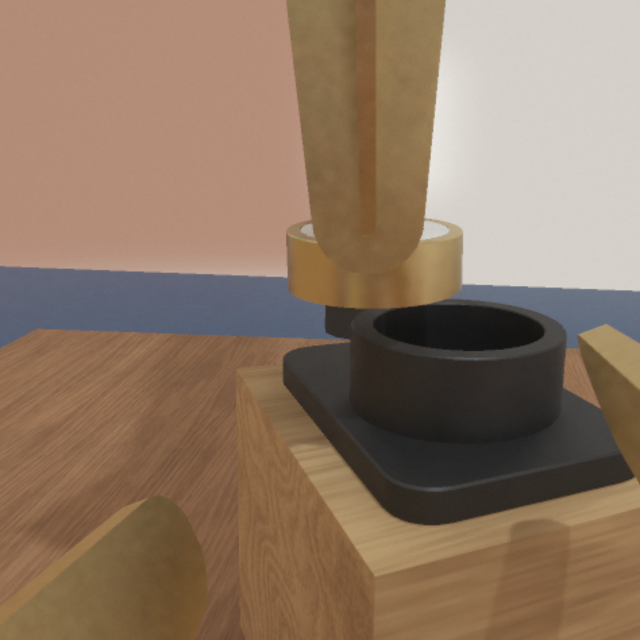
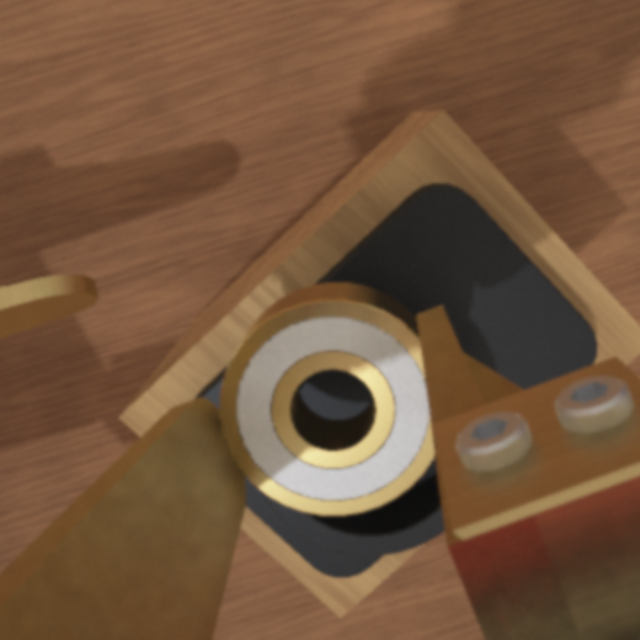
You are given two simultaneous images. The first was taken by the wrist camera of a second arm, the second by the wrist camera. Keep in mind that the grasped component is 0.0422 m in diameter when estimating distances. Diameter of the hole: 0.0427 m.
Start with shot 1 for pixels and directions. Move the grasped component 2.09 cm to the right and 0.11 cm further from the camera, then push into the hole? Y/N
Yes. It's already straight, so go ahead.
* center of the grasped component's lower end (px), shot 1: (375, 284)
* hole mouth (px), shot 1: (459, 324)
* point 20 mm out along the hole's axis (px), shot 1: (462, 245)
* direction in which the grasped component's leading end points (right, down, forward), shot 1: [-0.02, 0.97, 0.23]
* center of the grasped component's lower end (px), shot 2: (337, 382)
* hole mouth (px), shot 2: (372, 448)
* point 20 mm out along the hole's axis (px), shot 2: (375, 498)
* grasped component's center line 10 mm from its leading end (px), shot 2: (334, 402)
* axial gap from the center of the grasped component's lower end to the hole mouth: 0.96 cm
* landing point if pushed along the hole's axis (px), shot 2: (338, 365)
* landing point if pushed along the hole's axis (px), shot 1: (375, 322)
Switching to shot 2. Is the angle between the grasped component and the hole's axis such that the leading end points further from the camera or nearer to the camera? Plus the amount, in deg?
further, 1°
